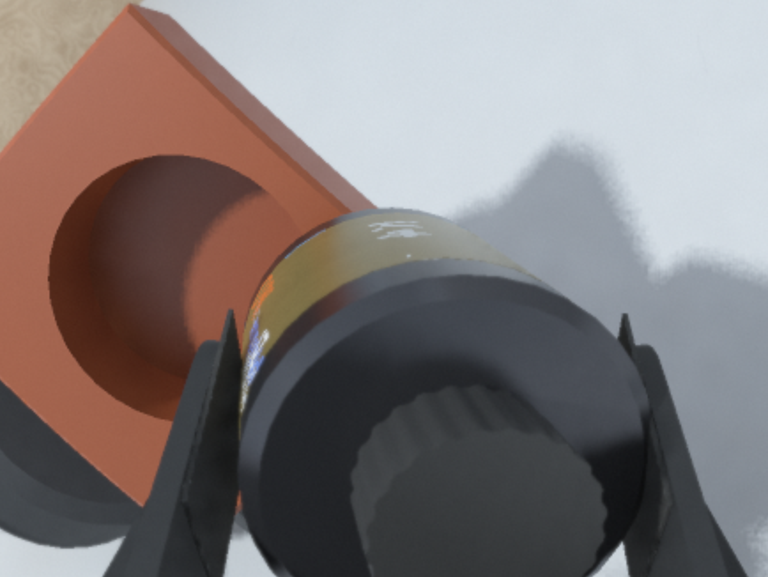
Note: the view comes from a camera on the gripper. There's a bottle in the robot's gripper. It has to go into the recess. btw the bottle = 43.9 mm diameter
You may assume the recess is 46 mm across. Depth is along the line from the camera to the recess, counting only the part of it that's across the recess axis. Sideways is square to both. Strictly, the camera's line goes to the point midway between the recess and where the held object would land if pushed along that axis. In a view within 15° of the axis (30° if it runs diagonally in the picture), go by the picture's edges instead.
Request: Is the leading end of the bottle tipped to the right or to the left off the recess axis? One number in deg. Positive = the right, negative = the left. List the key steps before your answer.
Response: Leading end at x=386, y=344
50 mm back along its center line: x=458, y=479
If it were straight, that would be at x=387, y=482
The difference has a component of 63.6 px to the right
At about 9.73 px/mm, that's 63.6 / 9.73 = 6.5 mm
Its tail end leans asin(6.5 / 50) = 7° that way, so its leading end points to the left
Final answer: -7
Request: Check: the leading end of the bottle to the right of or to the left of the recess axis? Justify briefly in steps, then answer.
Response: Leading end at x=386, y=344, recess at x=179, y=293
Gap along the axis ≈ 7.2 mm
Pushed straight in, it lands at x=387, y=331
Its miss has a component of 205.7 px to the right
Scale that way ≈ 6.25 px/mm
Offset = 205.7 / 6.25 = 32.9 mm
Final answer: Right
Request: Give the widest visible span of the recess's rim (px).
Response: 281
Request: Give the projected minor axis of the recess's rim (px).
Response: 256
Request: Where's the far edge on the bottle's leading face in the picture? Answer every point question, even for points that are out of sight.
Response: x=336, y=452
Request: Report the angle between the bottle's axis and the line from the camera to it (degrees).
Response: 19
